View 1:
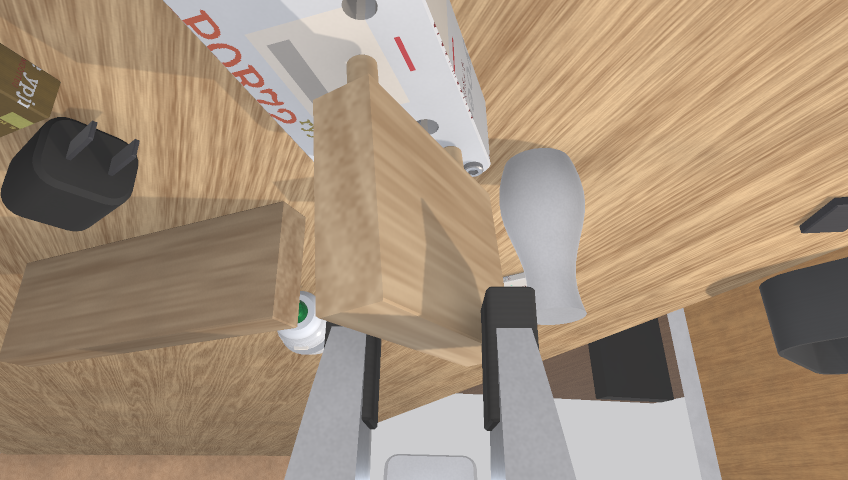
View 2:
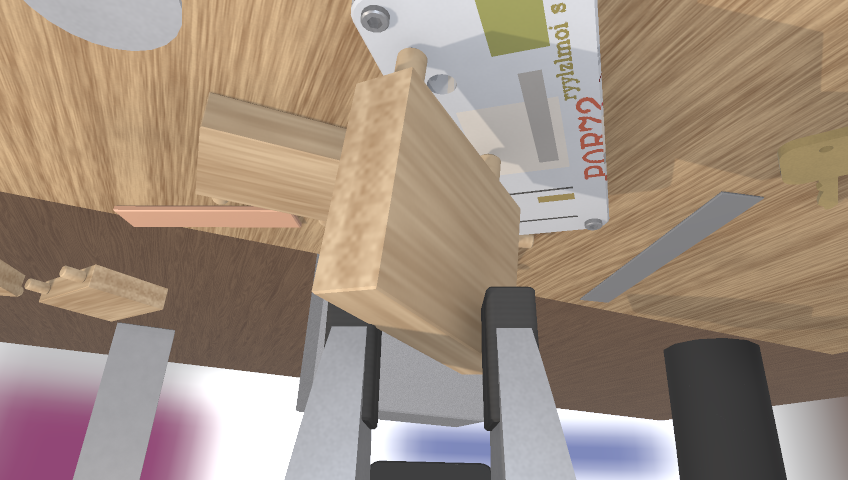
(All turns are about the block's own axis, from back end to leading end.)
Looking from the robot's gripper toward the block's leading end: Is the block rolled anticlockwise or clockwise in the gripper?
anticlockwise
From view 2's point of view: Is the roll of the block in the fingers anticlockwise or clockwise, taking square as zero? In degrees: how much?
anticlockwise, 29°
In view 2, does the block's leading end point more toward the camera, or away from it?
away
